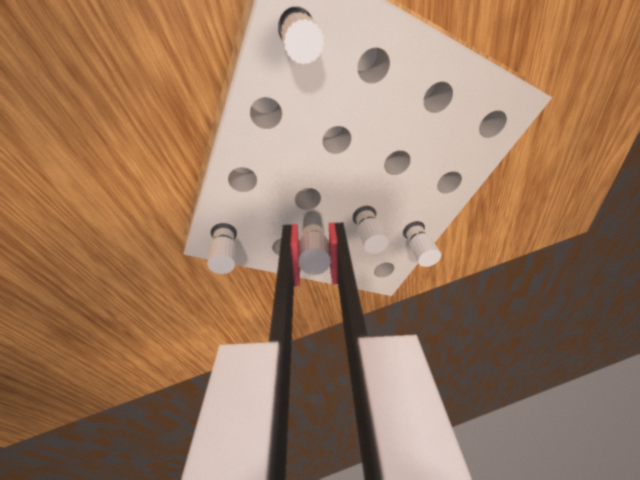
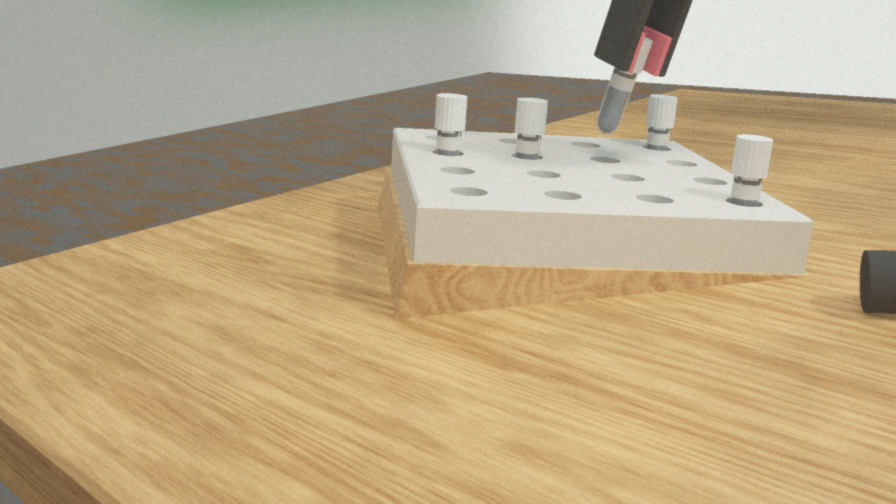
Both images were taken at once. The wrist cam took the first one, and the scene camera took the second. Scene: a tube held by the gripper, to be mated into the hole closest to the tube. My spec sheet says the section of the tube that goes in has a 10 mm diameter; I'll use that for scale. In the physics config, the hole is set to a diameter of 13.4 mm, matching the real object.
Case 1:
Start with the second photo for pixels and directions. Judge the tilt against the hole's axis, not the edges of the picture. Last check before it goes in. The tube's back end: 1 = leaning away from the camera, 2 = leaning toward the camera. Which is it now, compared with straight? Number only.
2
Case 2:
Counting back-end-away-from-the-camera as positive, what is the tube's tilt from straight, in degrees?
-4 degrees
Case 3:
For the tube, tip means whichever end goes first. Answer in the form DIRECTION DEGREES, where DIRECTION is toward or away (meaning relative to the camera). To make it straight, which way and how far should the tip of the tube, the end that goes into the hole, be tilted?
toward 4
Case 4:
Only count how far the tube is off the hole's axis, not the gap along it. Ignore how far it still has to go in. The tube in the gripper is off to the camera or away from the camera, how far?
Away from the camera, 0.9 mm.
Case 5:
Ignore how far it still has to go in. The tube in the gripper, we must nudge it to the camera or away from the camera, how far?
To the camera, 0.9 mm.
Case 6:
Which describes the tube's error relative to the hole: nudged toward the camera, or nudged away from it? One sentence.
It's nudged away from the camera.
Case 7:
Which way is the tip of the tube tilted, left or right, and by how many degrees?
Left, 12 degrees
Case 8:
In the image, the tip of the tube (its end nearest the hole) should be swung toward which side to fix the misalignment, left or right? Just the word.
right
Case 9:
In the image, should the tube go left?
No
